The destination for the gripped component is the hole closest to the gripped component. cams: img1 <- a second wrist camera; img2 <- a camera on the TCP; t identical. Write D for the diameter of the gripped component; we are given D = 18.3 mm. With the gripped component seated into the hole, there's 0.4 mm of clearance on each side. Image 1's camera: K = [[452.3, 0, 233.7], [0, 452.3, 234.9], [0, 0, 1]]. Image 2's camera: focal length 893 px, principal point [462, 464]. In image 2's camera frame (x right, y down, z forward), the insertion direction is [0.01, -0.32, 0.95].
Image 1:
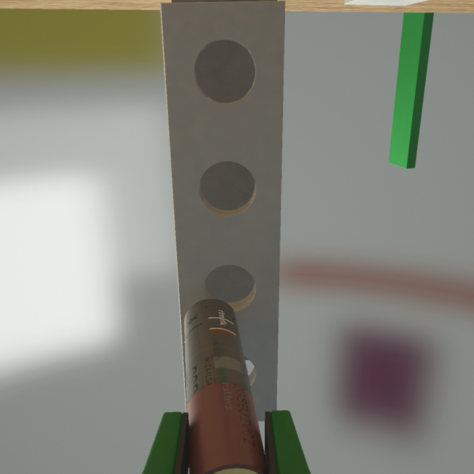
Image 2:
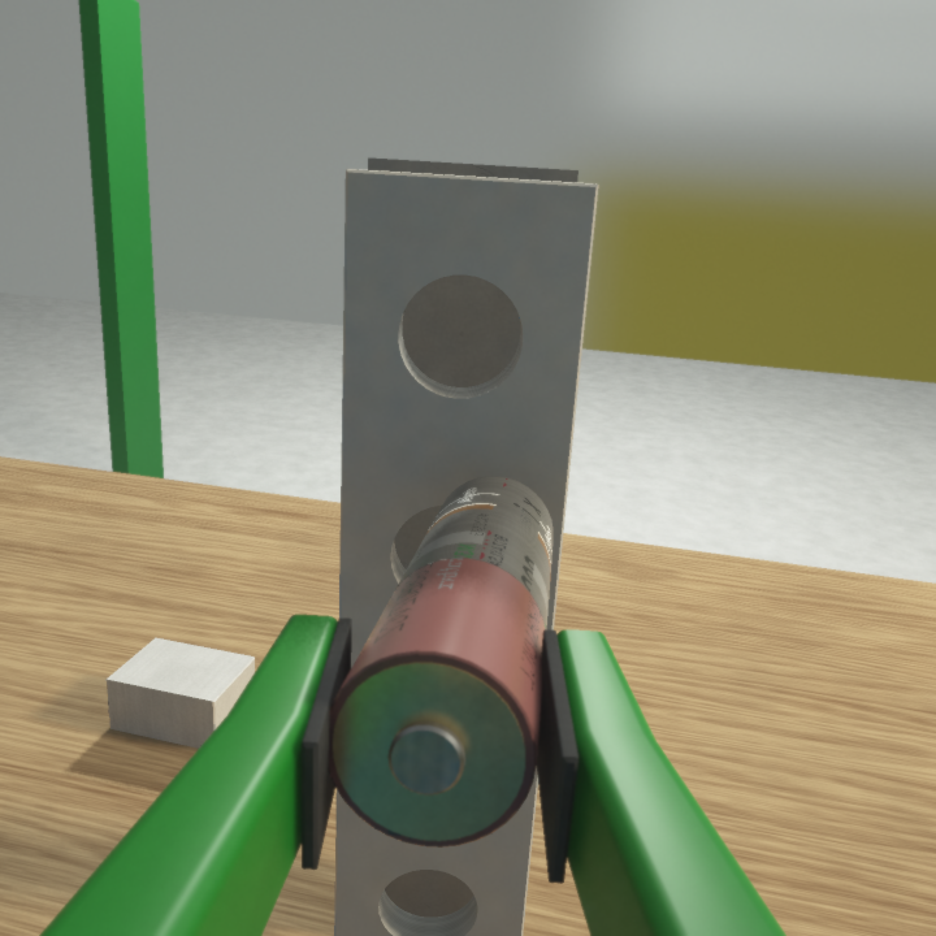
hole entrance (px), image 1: [229, 289]
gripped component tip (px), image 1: [210, 320]
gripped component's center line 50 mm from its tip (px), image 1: [224, 437]
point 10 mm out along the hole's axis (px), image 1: [229, 302]
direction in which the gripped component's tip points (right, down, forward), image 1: [-0.12, -0.43, 0.90]
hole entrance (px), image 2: [448, 558]
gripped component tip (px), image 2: [494, 532]
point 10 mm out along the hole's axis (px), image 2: [446, 585]
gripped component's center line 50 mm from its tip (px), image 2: [451, 675]
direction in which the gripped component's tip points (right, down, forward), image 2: [0.12, -0.21, 0.97]
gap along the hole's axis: 8 mm
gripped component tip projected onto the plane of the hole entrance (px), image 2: [493, 514]
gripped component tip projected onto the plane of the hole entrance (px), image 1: [211, 309]

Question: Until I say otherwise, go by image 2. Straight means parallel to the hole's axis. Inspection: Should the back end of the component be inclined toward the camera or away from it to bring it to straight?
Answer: The back end should be inclined 6° away from the camera.

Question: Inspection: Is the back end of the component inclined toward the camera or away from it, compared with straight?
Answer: The back end is inclined 6° toward the camera.

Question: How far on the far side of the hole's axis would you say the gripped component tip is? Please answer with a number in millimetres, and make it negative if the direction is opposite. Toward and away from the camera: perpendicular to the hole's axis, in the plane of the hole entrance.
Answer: -8

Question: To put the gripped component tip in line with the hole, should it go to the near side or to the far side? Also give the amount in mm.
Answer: far side, 8 mm

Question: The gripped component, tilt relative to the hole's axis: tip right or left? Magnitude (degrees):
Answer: right, 6 degrees
